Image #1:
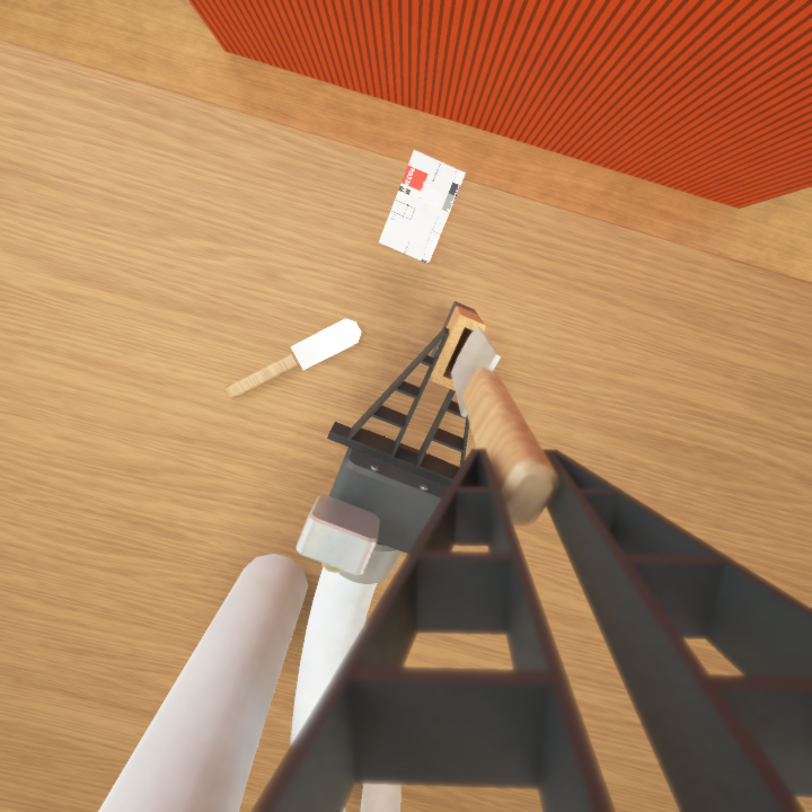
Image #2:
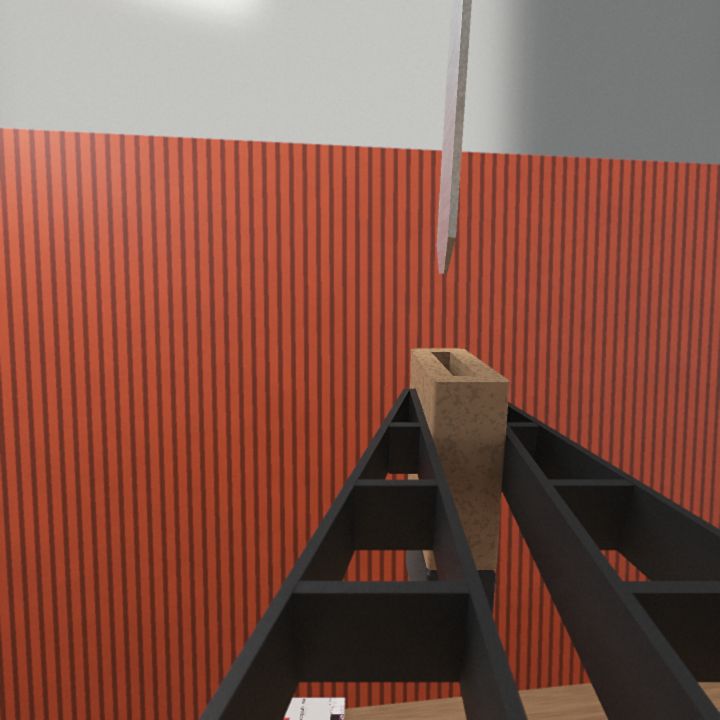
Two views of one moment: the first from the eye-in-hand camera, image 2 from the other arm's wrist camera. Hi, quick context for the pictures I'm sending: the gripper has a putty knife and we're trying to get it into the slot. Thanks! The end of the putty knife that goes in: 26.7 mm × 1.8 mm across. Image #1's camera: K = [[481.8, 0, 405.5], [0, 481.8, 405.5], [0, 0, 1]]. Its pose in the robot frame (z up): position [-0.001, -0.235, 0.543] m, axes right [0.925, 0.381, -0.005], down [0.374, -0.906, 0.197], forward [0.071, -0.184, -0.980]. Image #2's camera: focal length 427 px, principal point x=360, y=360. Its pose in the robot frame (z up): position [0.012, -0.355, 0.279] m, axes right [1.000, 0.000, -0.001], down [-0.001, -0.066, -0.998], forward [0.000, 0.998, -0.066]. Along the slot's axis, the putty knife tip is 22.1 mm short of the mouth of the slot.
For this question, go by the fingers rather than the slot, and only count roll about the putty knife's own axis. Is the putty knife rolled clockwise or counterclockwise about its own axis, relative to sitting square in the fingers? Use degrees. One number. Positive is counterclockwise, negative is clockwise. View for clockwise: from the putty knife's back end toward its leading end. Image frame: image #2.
-26.6

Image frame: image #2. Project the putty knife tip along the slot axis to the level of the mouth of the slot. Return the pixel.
x=440, y=356

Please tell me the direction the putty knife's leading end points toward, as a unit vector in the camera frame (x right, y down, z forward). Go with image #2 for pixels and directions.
[-0.03, 0.98, 0.19]

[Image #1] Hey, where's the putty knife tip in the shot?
x=464, y=347

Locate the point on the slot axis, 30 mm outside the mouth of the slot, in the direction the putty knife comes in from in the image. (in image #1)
x=460, y=366

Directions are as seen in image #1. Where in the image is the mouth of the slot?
x=457, y=353

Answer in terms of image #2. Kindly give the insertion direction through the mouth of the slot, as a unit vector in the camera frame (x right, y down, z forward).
[0.00, 0.98, 0.19]

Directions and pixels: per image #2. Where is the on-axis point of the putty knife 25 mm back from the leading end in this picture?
x=449, y=172

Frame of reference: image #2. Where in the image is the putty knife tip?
x=443, y=273

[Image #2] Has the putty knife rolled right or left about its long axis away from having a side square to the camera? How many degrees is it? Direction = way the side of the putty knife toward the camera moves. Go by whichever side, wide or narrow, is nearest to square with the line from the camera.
6.2 deg right

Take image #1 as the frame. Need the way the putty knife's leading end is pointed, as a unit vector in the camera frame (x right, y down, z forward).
[0.03, -0.32, 0.95]

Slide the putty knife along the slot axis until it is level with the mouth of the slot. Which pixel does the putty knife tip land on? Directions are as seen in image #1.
x=461, y=339

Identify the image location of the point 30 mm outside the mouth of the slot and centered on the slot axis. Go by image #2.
x=456, y=239

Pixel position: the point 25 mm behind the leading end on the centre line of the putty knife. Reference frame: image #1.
x=468, y=358

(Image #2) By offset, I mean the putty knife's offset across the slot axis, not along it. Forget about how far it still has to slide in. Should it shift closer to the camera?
Yes

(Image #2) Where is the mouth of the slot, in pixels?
x=451, y=362

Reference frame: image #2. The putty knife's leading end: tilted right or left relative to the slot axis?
Left

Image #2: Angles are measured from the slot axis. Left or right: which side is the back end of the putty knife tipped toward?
Right

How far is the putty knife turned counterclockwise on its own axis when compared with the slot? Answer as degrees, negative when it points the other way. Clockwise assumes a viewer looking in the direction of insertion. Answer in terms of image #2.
-4.6
